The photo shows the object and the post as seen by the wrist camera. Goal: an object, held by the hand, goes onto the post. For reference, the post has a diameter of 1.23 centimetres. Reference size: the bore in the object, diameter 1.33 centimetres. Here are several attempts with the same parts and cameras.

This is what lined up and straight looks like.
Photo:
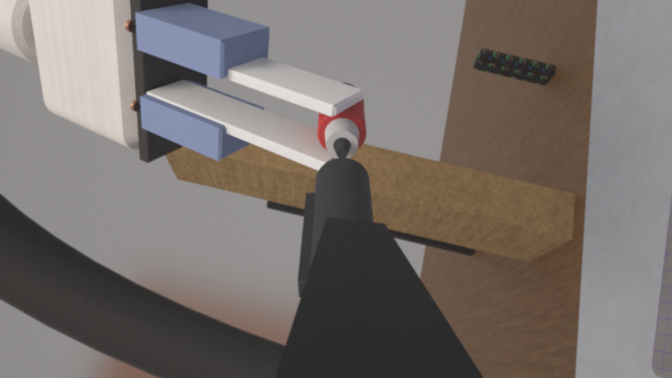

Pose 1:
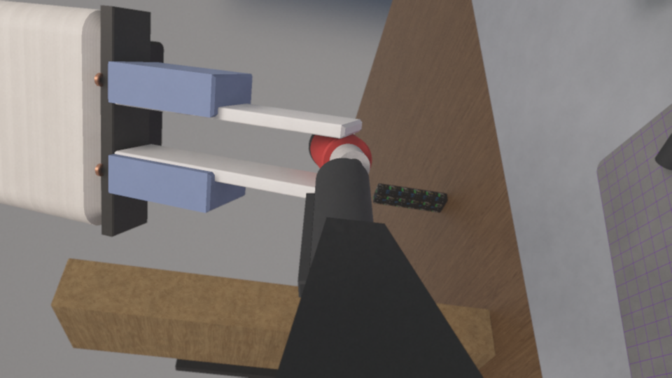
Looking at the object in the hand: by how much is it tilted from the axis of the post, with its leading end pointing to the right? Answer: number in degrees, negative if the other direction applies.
11

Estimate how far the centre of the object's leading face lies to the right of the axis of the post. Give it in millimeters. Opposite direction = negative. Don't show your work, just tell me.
-6

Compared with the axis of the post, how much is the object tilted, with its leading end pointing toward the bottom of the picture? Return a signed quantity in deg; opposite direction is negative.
-16

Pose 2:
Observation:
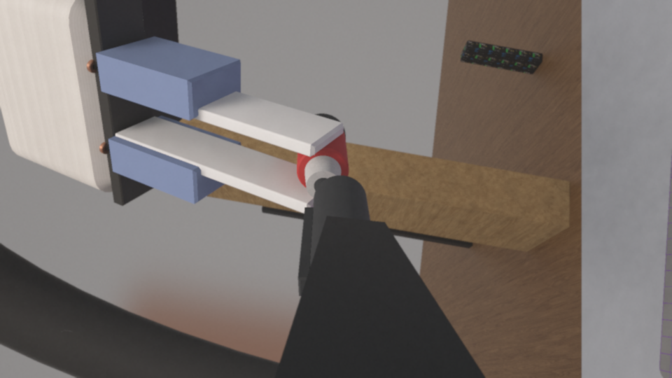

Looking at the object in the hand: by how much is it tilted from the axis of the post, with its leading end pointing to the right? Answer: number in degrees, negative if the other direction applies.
1

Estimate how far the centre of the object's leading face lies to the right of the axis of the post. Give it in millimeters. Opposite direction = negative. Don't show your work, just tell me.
5

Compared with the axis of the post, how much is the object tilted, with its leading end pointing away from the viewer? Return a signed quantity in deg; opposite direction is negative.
9

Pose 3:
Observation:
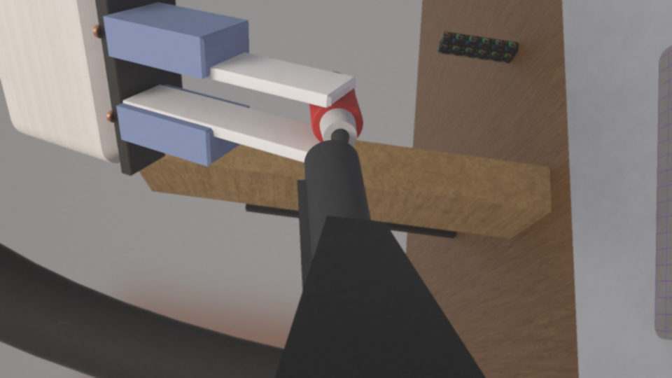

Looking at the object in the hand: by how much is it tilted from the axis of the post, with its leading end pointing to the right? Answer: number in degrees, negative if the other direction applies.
1

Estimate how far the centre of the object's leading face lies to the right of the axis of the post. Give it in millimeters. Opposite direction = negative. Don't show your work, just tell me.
-4

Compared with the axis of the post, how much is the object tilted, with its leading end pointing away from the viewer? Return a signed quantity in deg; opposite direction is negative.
-9

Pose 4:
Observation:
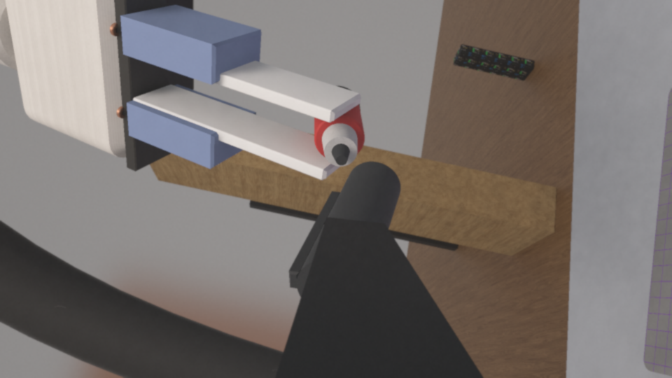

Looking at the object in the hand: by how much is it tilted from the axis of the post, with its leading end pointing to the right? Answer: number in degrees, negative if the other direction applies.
16

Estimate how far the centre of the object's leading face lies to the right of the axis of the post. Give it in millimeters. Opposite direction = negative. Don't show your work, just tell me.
9

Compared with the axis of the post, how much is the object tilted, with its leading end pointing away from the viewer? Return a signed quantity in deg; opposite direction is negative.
4

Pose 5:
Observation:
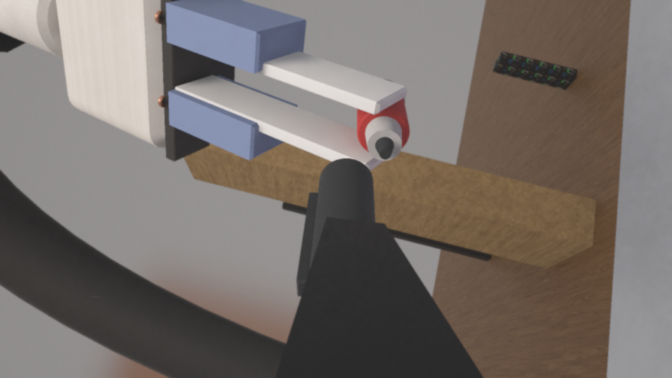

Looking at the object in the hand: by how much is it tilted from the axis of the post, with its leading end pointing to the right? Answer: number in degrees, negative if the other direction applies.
0

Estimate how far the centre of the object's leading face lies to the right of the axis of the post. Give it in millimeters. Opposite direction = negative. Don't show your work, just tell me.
-12

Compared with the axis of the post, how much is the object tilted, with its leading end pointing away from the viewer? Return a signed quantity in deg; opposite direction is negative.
0

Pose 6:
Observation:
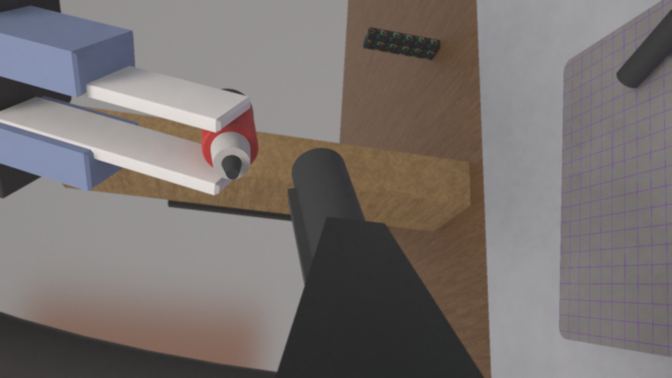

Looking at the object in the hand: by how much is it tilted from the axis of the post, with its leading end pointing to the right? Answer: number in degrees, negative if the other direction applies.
1

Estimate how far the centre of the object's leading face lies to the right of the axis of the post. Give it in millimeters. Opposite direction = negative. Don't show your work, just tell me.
25

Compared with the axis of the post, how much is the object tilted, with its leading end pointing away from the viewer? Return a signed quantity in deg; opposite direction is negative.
-4

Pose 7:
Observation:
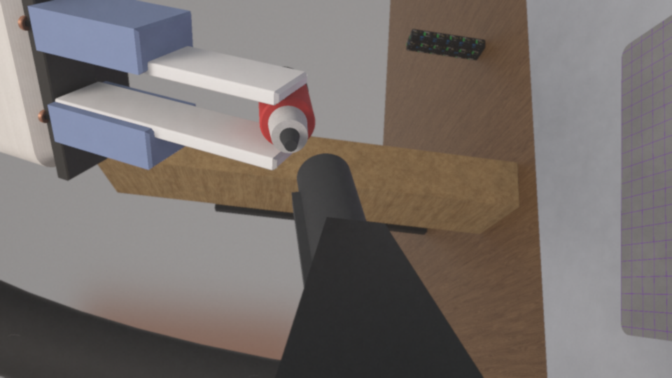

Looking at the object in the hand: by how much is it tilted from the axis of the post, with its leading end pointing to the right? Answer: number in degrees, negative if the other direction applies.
0

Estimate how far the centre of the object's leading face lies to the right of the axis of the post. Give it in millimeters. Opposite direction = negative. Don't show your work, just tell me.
8

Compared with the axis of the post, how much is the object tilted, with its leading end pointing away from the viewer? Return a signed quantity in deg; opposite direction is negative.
-2
